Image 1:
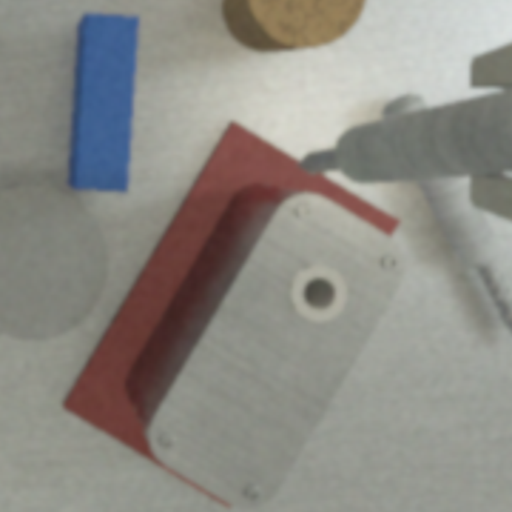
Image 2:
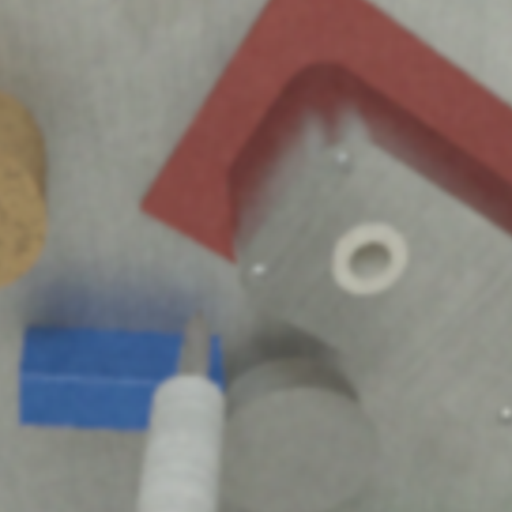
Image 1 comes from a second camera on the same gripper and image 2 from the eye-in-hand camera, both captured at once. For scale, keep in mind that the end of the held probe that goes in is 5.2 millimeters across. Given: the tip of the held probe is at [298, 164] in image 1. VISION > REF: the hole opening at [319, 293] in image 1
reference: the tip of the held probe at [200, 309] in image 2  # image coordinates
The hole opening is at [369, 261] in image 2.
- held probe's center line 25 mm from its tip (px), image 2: [191, 385]

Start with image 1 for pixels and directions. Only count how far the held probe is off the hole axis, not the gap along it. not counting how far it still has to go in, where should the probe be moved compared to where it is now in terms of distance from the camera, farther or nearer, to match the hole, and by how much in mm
farther, 16.6 mm

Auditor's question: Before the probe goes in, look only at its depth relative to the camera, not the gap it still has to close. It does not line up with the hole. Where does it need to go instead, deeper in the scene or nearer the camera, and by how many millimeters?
Deeper in the scene, 16.6 mm

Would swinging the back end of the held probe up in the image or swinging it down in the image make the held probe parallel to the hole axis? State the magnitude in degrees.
6° down
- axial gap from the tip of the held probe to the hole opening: 5.3 mm
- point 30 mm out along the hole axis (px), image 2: [399, 352]
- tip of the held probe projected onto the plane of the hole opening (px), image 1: [290, 163]

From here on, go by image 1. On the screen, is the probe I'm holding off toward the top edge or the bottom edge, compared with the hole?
top

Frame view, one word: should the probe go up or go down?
down
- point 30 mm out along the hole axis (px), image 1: [380, 325]
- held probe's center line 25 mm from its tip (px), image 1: [348, 156]
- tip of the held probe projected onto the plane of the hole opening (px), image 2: [199, 295]
